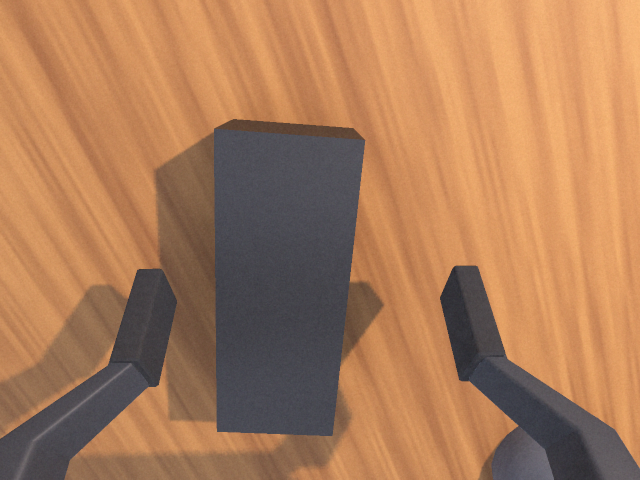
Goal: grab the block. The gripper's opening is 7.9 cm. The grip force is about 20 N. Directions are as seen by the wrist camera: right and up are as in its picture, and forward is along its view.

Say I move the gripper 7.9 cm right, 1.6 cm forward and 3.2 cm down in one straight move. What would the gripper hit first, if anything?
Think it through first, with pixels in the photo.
Path of the gripper's tip: (309, 283) to (553, 376)
Height above the table: 2.9 cm to 2.7 cm
After 1.3 cm, a finger hits the block at (216, 330).
Answer: The block
